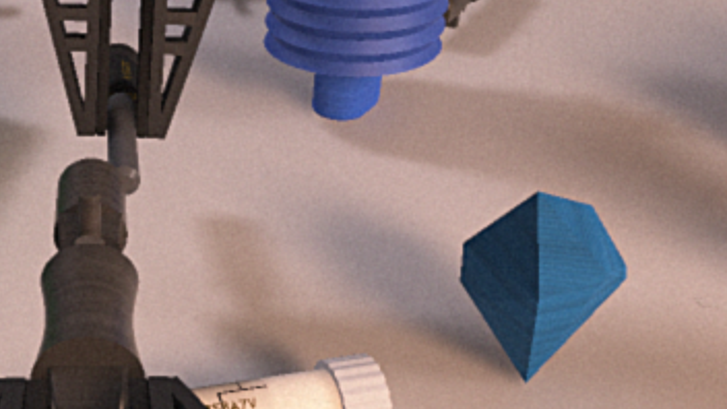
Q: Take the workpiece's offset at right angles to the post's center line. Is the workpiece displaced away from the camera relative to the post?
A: Yes
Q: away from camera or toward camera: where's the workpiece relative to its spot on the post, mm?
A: away from camera, 0.8 mm
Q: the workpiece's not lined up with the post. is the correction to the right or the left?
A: to the right
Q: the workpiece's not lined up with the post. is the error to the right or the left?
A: to the left
